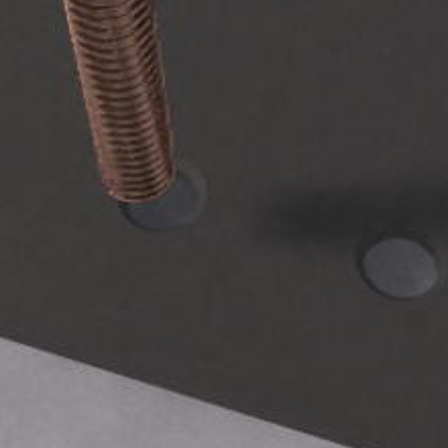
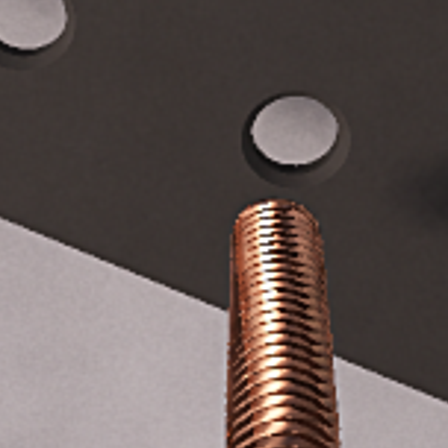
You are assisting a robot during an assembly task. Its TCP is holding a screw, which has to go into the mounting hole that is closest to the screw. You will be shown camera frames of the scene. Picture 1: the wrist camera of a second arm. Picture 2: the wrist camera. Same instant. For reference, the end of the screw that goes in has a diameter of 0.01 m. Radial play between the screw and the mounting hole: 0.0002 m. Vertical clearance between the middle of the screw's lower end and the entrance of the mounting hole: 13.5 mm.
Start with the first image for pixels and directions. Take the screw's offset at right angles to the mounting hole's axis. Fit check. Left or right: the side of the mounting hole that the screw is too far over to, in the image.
Left
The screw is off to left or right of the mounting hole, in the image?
Left
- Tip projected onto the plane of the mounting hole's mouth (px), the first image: [148, 226]
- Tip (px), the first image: [139, 173]
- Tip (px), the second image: [276, 235]
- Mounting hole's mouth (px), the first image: [162, 193]
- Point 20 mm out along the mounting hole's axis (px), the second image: [301, 225]
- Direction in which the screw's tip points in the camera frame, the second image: [0.04, -0.42, 0.91]
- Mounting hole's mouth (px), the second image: [295, 140]
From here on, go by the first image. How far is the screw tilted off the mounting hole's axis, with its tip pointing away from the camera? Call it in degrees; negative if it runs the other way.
0
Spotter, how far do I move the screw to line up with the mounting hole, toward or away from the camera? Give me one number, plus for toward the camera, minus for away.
-4.9 mm
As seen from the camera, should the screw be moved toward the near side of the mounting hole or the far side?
far
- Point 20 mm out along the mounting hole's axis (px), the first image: [149, 111]
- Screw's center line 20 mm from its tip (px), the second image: [279, 341]
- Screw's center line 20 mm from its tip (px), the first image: [122, 80]
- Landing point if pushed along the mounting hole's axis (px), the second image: [274, 178]
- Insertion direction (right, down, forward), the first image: [0.04, 0.67, 0.74]
